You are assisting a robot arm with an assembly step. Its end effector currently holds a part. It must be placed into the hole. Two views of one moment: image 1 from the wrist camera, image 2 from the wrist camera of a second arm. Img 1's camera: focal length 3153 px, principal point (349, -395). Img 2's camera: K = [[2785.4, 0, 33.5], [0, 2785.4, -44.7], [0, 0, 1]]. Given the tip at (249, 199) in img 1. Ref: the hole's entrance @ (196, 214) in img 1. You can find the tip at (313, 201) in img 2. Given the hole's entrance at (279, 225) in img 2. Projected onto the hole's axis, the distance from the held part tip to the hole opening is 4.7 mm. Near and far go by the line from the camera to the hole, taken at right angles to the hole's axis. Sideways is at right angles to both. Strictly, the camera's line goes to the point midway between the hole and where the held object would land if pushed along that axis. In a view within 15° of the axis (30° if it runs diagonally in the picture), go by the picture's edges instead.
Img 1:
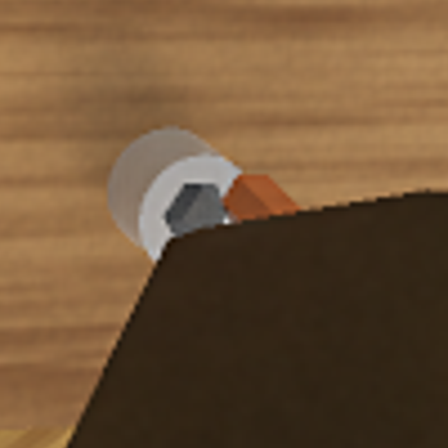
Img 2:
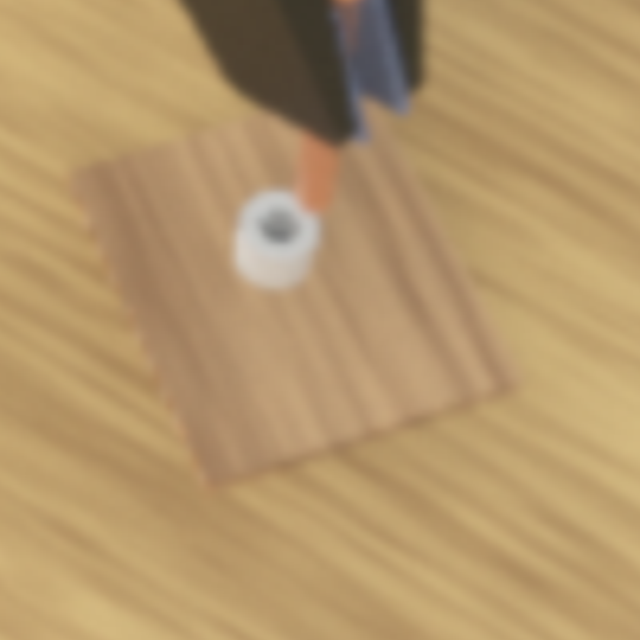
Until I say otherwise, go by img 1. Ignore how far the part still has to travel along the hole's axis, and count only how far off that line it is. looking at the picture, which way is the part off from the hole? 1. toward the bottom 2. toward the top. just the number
2
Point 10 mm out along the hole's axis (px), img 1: (261, 269)
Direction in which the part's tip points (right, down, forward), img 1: [-0.34, -0.15, 0.93]
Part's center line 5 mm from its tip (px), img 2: (317, 170)
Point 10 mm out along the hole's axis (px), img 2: (290, 169)
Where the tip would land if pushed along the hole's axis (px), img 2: (308, 227)
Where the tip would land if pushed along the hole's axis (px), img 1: (218, 174)
